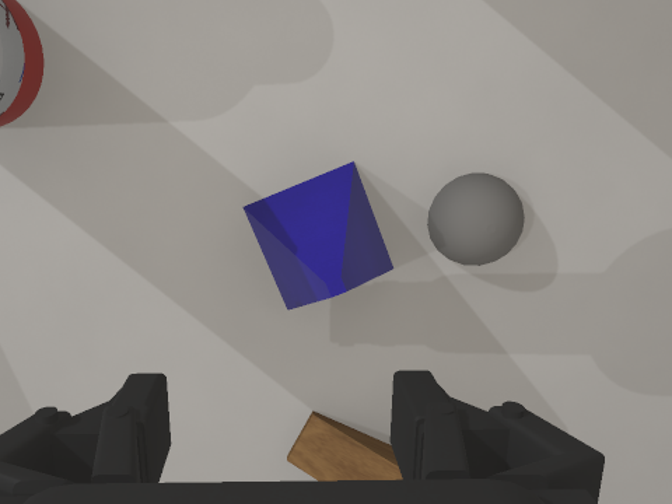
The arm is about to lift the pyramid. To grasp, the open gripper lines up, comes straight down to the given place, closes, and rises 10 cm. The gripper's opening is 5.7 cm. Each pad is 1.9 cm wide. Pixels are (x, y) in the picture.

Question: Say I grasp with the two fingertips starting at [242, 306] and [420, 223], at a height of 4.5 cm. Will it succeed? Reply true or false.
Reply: true
